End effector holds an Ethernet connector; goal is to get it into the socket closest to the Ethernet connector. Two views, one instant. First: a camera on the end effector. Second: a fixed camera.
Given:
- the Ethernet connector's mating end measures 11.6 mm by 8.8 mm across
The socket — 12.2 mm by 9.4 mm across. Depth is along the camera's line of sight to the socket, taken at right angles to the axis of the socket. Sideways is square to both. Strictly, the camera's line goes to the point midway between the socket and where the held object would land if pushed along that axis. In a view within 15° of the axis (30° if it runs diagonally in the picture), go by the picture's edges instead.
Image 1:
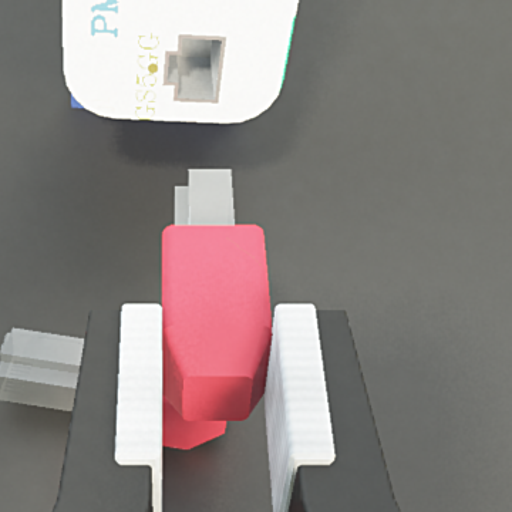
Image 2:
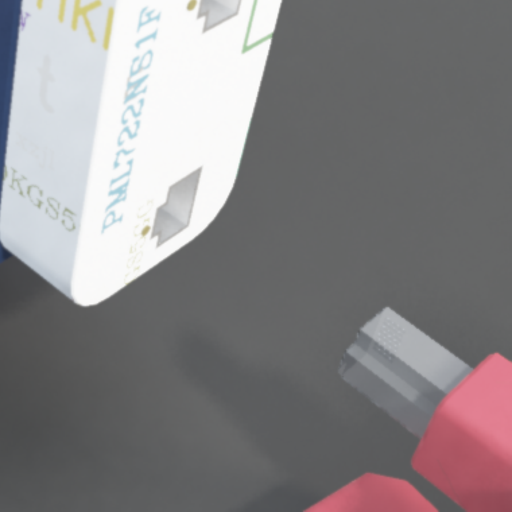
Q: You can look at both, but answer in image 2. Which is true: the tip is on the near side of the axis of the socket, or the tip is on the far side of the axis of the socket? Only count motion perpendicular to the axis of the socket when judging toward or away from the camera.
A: Far side
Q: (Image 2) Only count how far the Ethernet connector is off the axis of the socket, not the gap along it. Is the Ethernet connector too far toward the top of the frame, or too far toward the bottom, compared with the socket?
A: Too far toward the bottom
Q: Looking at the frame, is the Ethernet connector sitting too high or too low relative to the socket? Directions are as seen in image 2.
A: Too low
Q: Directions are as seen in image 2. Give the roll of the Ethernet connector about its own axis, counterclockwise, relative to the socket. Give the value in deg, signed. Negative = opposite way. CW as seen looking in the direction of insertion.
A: +4
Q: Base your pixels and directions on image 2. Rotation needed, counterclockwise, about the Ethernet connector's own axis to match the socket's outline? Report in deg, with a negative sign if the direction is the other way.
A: -4
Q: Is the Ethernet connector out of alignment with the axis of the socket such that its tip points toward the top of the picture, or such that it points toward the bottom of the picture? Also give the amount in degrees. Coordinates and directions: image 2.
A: 3 degrees up
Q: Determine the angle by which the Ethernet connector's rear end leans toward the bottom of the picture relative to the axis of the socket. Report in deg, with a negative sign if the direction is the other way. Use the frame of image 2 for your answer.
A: +3
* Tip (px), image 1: (208, 197)
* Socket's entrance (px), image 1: (199, 69)
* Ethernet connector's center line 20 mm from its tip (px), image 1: (212, 286)
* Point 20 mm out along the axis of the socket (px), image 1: (204, 132)
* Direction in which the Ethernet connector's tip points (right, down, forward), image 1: [0.00, -0.79, 0.62]
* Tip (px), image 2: (363, 341)
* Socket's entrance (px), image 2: (178, 207)
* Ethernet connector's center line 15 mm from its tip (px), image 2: (451, 408)
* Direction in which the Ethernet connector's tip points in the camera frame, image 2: [-0.65, -0.52, 0.55]
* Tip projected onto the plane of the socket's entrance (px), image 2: (176, 213)
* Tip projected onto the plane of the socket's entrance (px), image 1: (197, 76)
